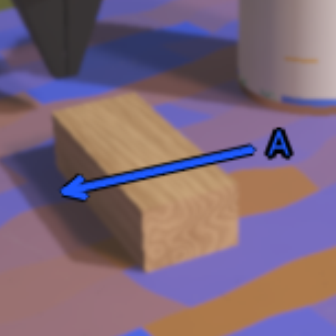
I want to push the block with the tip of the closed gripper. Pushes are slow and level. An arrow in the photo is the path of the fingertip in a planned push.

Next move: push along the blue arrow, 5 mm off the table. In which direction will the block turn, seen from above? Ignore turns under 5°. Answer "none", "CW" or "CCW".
CCW

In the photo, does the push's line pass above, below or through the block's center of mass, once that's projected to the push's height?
Above it

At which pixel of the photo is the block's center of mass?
[139, 174]

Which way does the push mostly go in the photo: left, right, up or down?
left

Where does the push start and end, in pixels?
From [250, 149] to [65, 191]
